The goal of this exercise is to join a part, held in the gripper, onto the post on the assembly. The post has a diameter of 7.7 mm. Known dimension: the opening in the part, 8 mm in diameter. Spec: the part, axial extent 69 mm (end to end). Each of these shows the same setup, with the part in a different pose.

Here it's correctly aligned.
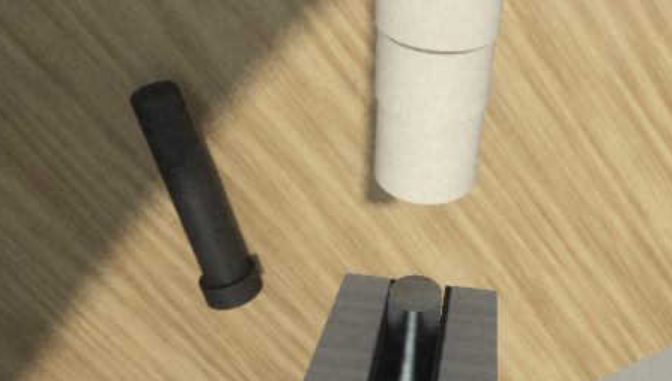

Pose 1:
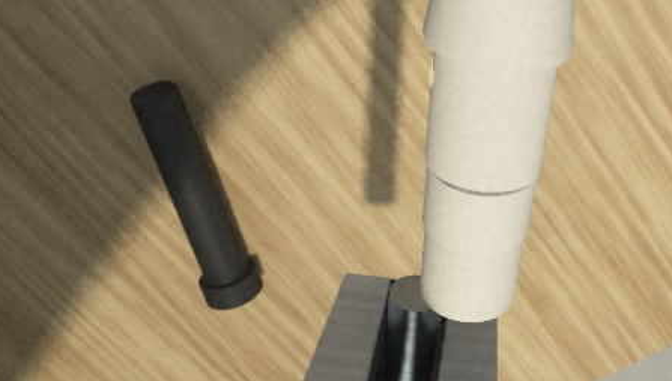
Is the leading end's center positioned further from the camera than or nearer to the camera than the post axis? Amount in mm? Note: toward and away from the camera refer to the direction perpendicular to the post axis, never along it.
Nearer, 3 mm
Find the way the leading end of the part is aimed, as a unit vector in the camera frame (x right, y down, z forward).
[-0.12, 0.79, 0.60]

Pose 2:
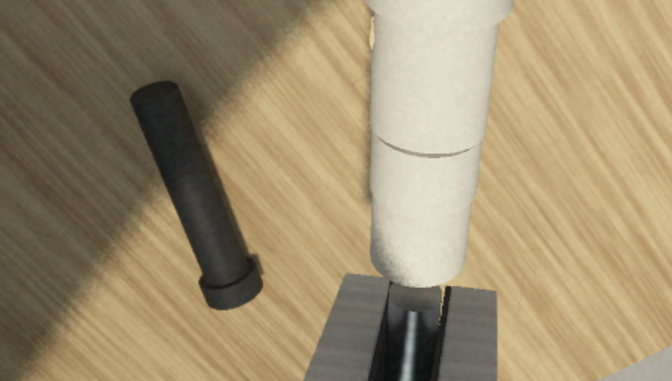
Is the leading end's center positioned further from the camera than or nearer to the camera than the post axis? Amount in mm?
0 mm
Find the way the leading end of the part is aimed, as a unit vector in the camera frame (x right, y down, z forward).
[-0.12, 0.79, 0.60]

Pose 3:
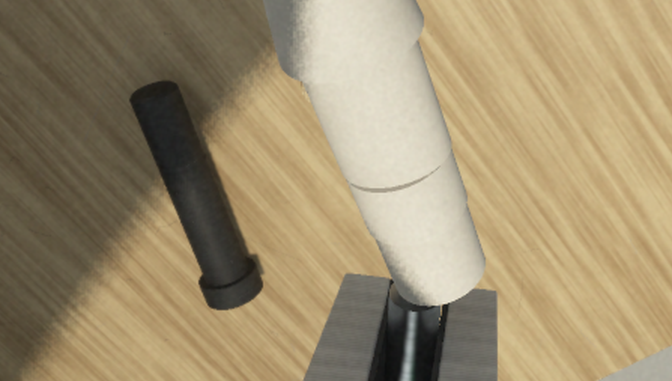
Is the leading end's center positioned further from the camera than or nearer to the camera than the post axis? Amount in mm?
Further, 1 mm
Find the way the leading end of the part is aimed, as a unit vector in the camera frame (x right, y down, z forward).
[0.21, 0.73, 0.65]

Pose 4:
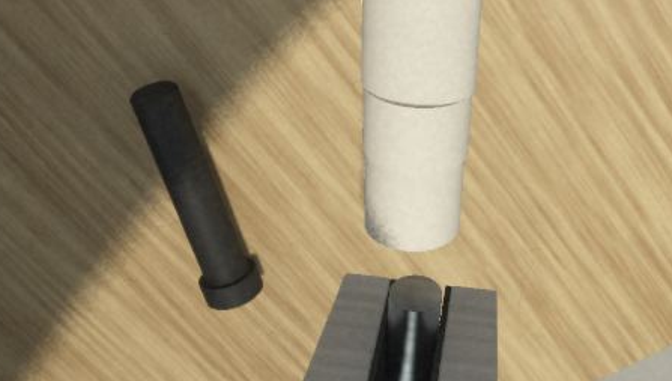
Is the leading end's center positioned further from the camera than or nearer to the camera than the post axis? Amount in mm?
Further, 3 mm
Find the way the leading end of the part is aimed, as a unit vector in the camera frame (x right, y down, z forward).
[-0.09, 0.85, 0.51]

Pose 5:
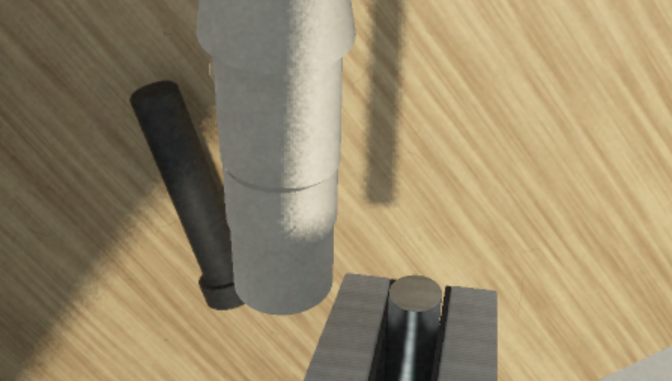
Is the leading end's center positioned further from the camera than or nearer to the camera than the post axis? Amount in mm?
Nearer, 1 mm
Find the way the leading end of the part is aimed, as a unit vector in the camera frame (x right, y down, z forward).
[-0.13, 0.76, 0.63]

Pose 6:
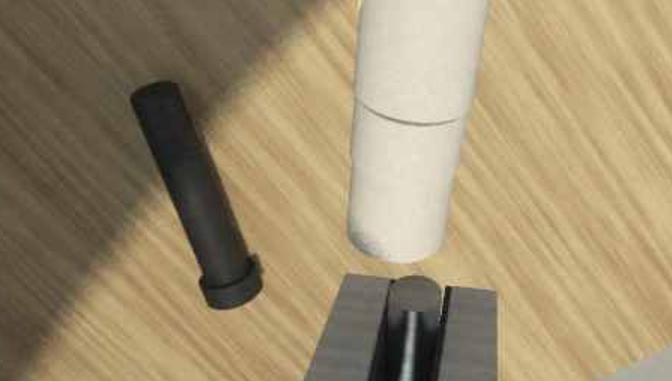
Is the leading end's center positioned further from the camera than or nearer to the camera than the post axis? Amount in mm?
Nearer, 1 mm
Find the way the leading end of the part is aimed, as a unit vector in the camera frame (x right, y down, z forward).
[-0.17, 0.79, 0.58]

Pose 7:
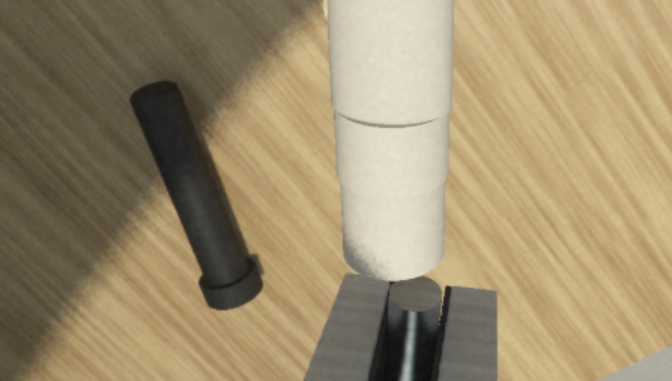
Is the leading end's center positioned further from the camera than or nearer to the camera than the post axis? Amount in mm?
Nearer, 5 mm
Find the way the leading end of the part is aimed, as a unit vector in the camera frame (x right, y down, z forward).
[-0.05, 0.87, 0.50]
